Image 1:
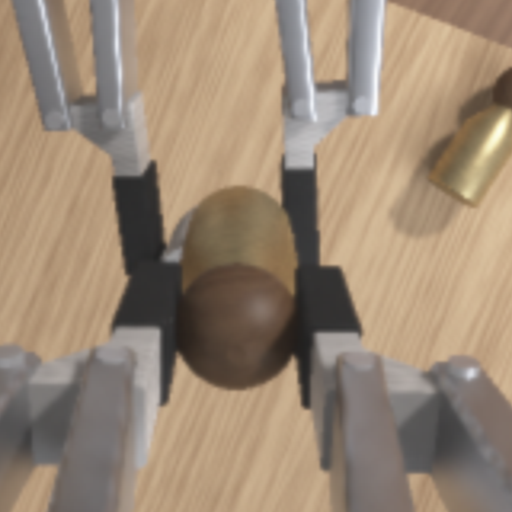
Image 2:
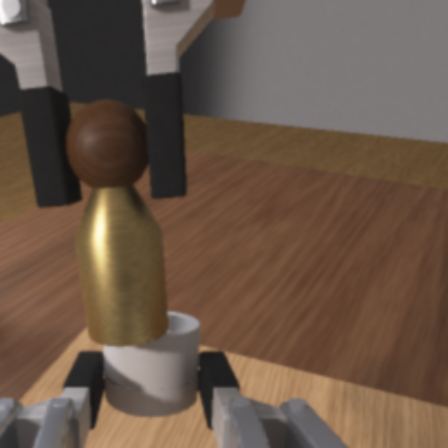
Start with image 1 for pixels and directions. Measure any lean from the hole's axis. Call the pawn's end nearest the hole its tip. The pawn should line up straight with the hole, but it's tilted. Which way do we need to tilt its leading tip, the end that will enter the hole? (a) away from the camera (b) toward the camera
b
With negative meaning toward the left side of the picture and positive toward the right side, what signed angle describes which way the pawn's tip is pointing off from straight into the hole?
-3°
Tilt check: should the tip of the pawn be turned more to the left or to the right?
right
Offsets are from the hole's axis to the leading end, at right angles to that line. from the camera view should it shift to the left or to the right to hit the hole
to the left
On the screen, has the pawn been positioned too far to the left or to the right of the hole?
It has been positioned too far to the right.
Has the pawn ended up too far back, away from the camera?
No
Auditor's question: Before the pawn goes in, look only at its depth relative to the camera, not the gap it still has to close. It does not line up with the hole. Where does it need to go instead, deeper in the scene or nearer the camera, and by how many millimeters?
Deeper in the scene, 20 mm
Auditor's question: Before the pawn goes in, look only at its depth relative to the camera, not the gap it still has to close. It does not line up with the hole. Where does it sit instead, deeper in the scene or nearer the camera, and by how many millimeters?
Nearer the camera, 20 mm
